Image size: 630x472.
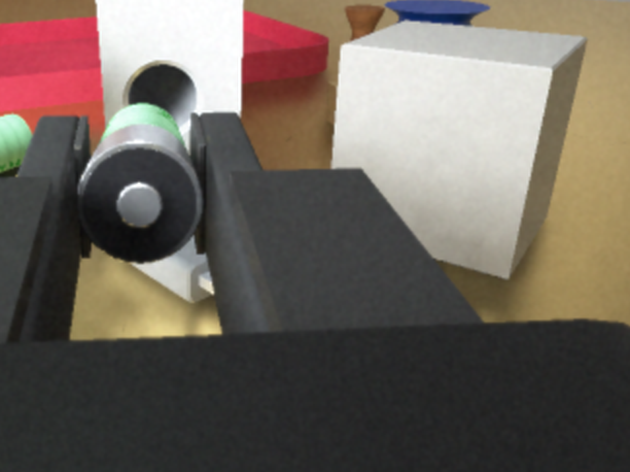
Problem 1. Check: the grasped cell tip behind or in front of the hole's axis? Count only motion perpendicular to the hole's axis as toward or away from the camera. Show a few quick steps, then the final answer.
Tip at [143, 142], hole at [163, 100]
Gap along the axis ≈ 44.3 mm
Pushed straight in, it lands at [139, 93]
Its miss has a component of 10.3 px toward the viewer
Scale that way ≈ 3.27 px/mm
Offset = 10.3 / 3.27 = 3.1 mm
So: in front

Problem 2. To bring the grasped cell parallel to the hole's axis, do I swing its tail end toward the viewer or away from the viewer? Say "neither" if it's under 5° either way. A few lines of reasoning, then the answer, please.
Tip at [143, 142]
50 mm back along its center line: [140, 183]
If it were straight, that would be at [150, 239]
The difference has a component of 53.6 px toward the viewer
At about 5.38 px/mm, that's 53.6 / 5.38 = 10.0 mm
Its tail end leans asin(10.0 / 50) = 12° that way, so its tip points away from the viewer
So: away
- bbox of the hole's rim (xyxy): [128, 65, 198, 133]
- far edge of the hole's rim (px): [167, 133]
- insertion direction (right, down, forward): [-0.08, -0.41, 0.91]
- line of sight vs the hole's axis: 16°
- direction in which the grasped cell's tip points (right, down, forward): [-0.05, -0.23, 0.97]
